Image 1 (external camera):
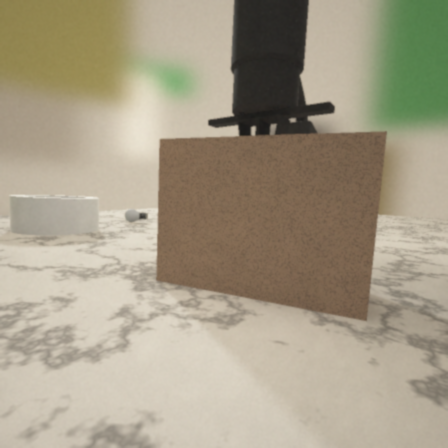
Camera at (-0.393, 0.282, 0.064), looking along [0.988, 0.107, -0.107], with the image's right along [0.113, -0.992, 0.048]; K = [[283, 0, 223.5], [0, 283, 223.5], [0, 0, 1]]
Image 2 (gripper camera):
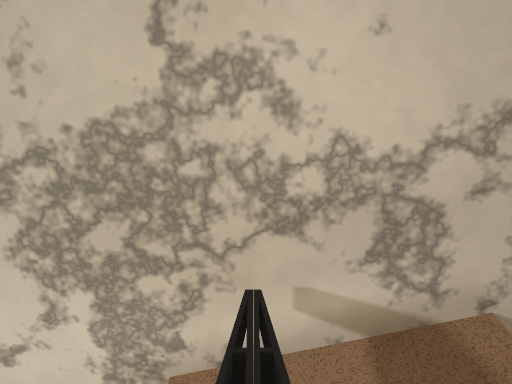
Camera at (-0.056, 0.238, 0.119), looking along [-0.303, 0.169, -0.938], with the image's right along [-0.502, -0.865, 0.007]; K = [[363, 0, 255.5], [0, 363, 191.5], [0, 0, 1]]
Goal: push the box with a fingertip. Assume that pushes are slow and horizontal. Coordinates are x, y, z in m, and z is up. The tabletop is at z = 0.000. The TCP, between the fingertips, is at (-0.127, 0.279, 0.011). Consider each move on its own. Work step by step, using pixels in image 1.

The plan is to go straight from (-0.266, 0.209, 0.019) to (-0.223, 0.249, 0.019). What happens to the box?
Center of mass: (262, 216)
Path: (418, 307) to (306, 273)
Looking along the push, its line passes 0.001 m right of the center of mass.
The fingertip meets that side 59° from head-on, so it slides along it, and the force ends up right of the center of mass.
That turns it counterclockwise.
Answer: It slides, and turns counterclockwise by about 15° (seen from above).

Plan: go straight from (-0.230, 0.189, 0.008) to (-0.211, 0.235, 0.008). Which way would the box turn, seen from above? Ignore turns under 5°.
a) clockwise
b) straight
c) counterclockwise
Center of mass: (262, 216)
Path: (416, 305) to (323, 287)
The line of the push goes through the center of mass.
That leaves almost no lever to turn it.
Answer: b
